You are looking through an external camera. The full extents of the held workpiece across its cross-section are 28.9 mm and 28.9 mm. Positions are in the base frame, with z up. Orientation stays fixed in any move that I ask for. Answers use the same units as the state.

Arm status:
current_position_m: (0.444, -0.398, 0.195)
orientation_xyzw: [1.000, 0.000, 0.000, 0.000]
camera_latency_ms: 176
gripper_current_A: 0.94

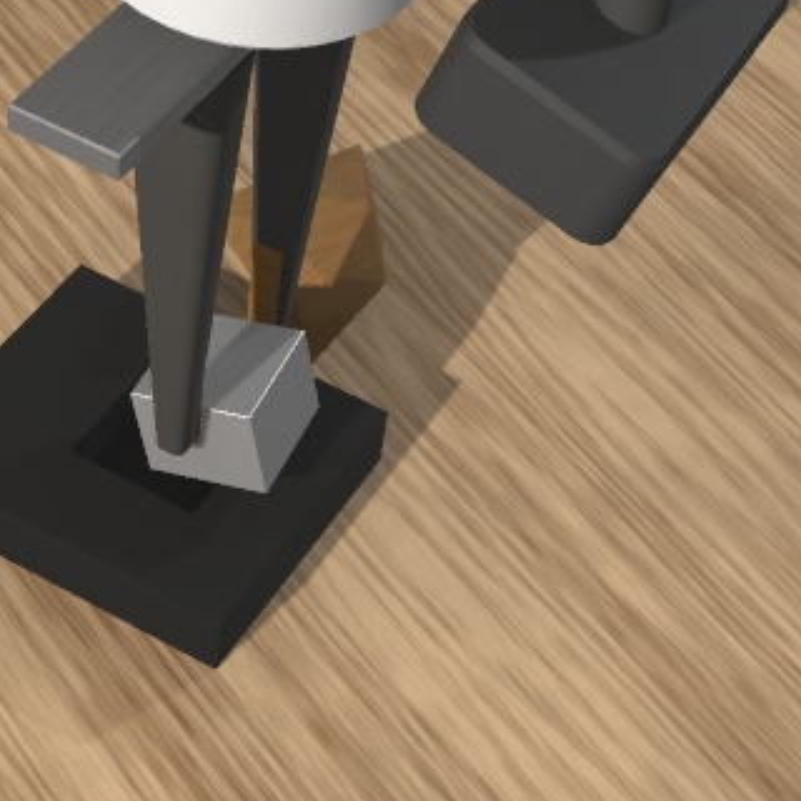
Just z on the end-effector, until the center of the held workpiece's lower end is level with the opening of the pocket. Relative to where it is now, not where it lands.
(0.000, 0.000, -0.004)
